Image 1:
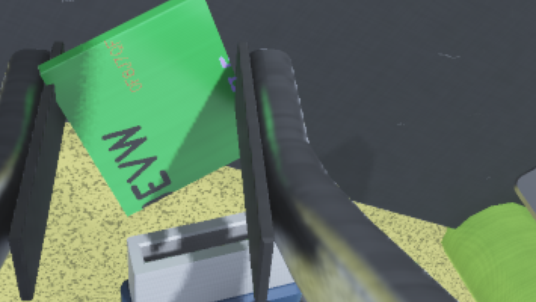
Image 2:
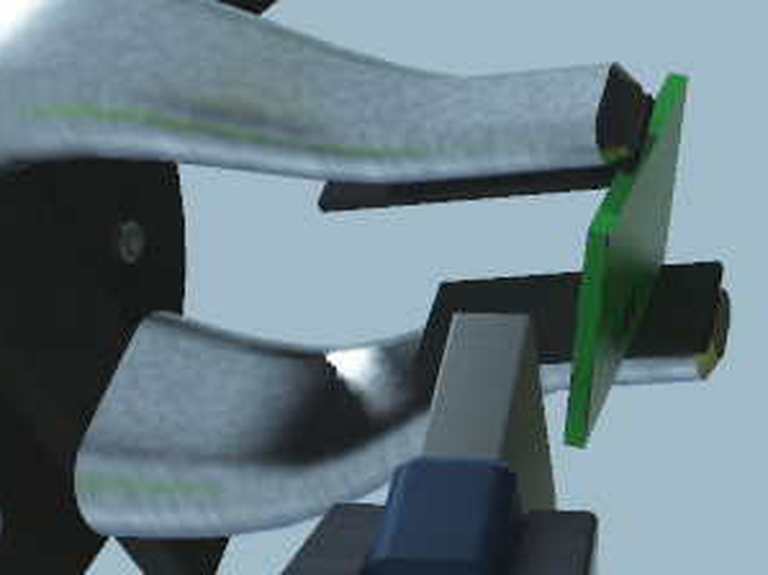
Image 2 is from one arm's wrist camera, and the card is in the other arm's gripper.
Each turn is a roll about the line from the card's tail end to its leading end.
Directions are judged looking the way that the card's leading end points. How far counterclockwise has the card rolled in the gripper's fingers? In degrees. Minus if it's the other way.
19
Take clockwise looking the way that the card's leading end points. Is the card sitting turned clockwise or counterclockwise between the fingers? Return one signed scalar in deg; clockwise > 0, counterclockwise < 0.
-19
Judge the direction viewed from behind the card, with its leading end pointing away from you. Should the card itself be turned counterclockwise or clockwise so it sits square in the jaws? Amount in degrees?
clockwise, 19°
